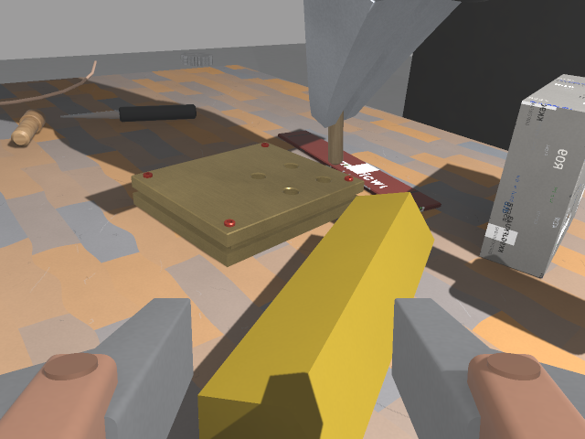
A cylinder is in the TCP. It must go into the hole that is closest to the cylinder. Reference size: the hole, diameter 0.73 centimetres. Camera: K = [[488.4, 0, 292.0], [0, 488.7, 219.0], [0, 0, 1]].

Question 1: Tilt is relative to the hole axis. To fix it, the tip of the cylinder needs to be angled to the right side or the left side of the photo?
It needs to be angled to the left side.
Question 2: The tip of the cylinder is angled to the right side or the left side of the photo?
It is angled to the right side.
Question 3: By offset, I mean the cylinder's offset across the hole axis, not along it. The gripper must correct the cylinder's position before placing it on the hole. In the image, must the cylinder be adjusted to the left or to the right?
To the left
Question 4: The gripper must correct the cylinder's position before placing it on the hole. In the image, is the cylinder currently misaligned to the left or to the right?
To the right
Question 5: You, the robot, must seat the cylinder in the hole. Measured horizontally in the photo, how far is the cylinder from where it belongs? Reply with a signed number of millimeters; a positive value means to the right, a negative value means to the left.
+4.8 mm
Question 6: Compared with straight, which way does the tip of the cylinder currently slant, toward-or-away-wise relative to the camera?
Away from the camera
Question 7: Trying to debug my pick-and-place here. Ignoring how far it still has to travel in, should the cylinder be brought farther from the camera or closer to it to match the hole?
Farther
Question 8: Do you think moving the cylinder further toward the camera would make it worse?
Yes
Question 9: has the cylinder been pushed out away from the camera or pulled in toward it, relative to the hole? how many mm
pulled in toward the camera, 5.6 mm
